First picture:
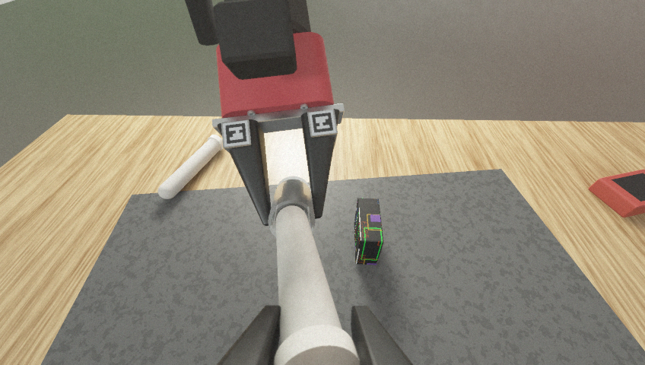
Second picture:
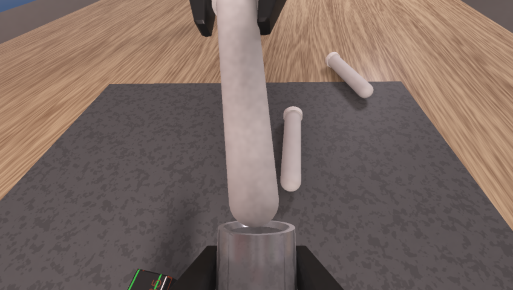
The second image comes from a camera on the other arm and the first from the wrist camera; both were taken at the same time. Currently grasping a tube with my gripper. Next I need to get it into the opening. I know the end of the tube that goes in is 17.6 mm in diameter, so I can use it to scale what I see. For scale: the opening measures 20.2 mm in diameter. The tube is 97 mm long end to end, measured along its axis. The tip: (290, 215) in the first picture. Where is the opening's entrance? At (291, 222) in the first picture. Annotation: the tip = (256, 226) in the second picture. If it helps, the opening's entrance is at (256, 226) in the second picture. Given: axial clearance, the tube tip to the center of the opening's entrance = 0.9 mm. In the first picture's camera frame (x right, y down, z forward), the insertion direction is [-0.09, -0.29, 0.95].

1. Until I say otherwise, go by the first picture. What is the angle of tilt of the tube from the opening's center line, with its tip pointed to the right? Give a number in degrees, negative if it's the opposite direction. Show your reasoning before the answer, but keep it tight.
Tip at (290, 215)
50 mm back along its center line: (299, 264)
If it were straight, that would be at (287, 265)
The difference has a component of 11.7 px to the right
At about 2.46 px/mm, that's 11.7 / 2.46 = 4.8 mm
Its rear end leans asin(4.8 / 50) = 6° that way, so its tip points to the left
=> -6

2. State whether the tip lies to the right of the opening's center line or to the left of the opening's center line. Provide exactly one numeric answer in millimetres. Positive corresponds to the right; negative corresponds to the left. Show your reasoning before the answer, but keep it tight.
Tip at (290, 215), opening at (291, 222)
Gap along the axis ≈ 0.9 mm
Pushed straight in, it lands at (290, 214)
Its miss has a component of 1.5 px to the left
Scale that way ≈ 1.69 px/mm
Offset = 1.5 / 1.69 = 0.9 mm
=> -0.9

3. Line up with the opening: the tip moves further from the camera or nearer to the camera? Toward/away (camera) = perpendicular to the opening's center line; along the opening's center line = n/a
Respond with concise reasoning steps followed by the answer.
The first picture: tip at (290, 215), opening at (291, 222)
The second picture: tip at (256, 226), opening at (256, 226)
Let g be the gap along the axis, d the offset away from the first picture's camera, and s the offset to the right in the first picture
s ≈ -0.9 mm
In the first picture it looks -4.1 mm out along the axis: 0.43 g + 0.9 d + 0.01 s = -4.1
In the second picture it looks -0.1 mm out along the axis: 0.98 g + 0.18 d + 0.04 s = -0.1
Solving: g = 0.8 mm, d = -4.9 mm
=> Further
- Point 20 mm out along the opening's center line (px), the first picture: (291, 238)
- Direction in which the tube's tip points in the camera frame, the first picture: [-0.19, -0.29, 0.94]
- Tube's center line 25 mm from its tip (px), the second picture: (249, 155)
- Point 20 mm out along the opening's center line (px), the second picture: (256, 171)
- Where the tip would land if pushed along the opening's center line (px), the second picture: (256, 229)

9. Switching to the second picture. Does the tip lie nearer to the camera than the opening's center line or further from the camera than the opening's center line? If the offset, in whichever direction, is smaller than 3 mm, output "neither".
Nearer

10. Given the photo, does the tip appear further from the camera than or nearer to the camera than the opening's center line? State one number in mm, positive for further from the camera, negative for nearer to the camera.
-5.0

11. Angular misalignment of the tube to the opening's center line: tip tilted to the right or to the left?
Right

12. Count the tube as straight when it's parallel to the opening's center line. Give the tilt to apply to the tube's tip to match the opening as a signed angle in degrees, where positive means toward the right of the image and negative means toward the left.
-5°
